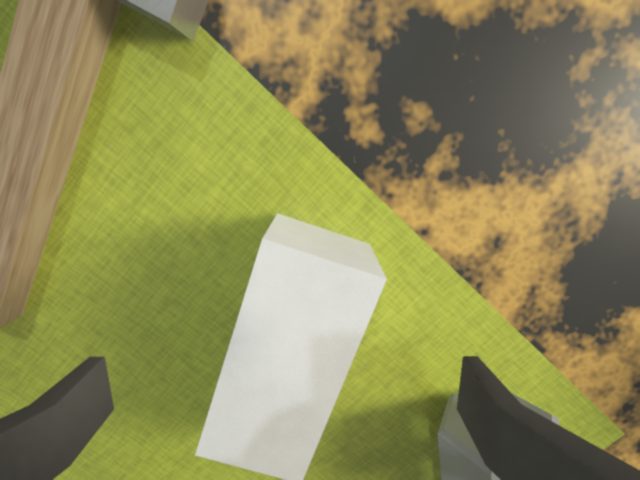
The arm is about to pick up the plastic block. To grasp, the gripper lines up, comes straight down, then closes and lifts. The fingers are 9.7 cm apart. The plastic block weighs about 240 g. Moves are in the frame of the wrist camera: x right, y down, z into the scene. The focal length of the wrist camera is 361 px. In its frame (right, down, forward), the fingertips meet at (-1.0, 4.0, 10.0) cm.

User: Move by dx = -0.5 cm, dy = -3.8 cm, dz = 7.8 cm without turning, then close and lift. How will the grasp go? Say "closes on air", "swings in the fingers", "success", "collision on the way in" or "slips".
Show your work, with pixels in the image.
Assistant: Open fingertips: (192, 243) and (388, 242)
Their height above the table: 1.0 cm
Way in: clear.
The fingers overlap it by 4.0 cm from their tips.
Width at the pads: 5.3 cm
Once gripped, the pads press on it about 5° from head-on.
Weight: about 240 g
Center of mass: (288, 342), 4.9 cm horizontally from the middle of where it's gripped
The pads can hold that.
Answer: success

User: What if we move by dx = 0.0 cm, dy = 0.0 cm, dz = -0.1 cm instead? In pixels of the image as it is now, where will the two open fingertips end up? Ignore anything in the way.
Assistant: (107, 385) and (460, 384)

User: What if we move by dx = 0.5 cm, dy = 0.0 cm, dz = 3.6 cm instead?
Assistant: (178, 345) and (434, 345)

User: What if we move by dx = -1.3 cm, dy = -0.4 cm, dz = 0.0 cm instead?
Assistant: (64, 370) and (413, 370)

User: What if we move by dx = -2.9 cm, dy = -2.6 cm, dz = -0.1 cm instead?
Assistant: (2, 291) and (356, 291)

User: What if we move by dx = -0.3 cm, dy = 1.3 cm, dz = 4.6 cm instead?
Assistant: (168, 370) and (408, 369)

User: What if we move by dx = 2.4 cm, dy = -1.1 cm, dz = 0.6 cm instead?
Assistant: (202, 337) and (533, 337)
